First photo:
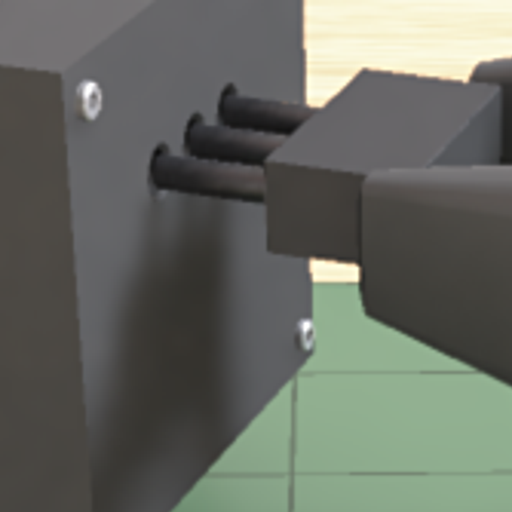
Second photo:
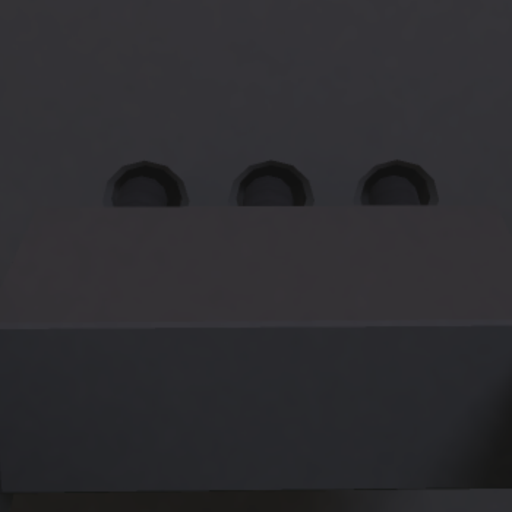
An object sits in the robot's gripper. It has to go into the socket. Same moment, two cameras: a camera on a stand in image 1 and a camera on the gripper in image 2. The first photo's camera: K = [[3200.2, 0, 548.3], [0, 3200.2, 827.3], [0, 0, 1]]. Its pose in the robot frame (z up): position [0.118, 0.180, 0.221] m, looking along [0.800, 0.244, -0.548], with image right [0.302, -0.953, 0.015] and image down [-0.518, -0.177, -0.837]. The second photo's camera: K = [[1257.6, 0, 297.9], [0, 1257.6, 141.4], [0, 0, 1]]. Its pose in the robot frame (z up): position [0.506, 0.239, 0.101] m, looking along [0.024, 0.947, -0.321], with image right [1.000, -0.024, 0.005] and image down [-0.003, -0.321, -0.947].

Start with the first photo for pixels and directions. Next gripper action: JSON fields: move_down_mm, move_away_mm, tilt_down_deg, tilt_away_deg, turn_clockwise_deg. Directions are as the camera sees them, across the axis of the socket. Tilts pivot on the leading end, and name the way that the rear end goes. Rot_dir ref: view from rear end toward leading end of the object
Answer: {"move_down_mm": 0.1, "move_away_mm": 0.4, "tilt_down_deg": 0, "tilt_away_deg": 0, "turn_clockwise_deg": 0}
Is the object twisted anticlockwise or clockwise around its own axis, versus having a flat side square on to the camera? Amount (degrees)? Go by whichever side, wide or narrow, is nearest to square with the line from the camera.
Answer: 23° anticlockwise
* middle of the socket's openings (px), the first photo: (194, 141)
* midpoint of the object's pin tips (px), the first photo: (194, 140)
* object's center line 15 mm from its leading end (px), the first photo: (296, 155)
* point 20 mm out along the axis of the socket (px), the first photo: (330, 159)
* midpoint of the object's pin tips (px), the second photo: (268, 199)
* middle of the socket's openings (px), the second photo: (271, 200)
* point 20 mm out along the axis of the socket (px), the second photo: (272, 291)
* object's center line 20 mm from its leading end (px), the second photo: (268, 290)
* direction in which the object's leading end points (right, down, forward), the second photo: [-0.02, -0.32, 0.95]
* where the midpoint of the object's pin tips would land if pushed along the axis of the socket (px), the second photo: (268, 198)
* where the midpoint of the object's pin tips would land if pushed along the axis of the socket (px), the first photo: (193, 140)
